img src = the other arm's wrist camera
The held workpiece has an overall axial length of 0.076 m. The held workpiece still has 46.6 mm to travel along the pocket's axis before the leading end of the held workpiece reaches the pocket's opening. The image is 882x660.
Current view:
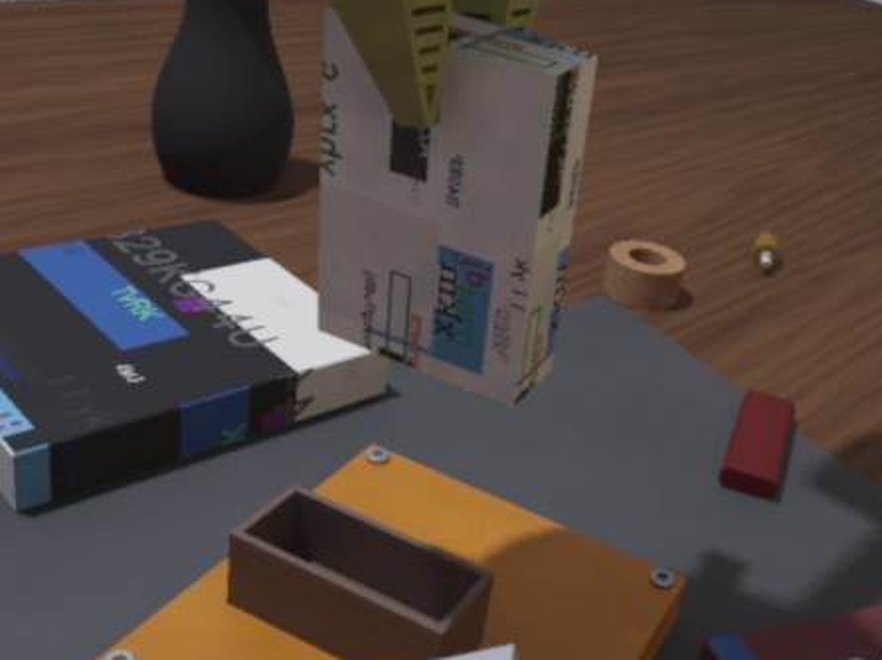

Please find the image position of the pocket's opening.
[363, 553]
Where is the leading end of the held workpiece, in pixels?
[434, 350]
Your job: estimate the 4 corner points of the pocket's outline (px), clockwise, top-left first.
[242, 531], [296, 490], [482, 575], [438, 625]
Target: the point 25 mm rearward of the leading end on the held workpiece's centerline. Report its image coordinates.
[442, 255]
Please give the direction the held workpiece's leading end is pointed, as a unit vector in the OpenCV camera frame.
[-0.15, 0.86, 0.49]
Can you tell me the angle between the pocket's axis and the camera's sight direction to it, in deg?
50
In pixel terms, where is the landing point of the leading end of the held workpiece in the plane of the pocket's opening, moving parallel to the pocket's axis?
[412, 510]
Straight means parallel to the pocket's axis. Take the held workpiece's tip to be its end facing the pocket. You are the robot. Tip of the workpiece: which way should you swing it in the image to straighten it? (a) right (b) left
b
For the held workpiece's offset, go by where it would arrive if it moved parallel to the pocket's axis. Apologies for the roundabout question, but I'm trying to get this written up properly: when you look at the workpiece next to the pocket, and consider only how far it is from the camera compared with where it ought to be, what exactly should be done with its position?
Move it closer to the camera
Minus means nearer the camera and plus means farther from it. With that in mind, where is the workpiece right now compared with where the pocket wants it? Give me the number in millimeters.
+17.9 mm
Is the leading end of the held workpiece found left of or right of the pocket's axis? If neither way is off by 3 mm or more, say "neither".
right
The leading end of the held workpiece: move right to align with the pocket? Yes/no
no
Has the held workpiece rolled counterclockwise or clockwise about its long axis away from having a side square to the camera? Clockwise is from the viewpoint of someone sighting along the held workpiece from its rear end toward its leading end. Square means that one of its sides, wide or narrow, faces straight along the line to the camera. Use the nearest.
clockwise
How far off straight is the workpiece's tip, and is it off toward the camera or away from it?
3°, away from the camera
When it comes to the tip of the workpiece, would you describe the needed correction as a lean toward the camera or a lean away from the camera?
Toward
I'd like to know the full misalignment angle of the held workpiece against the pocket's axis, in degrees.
4
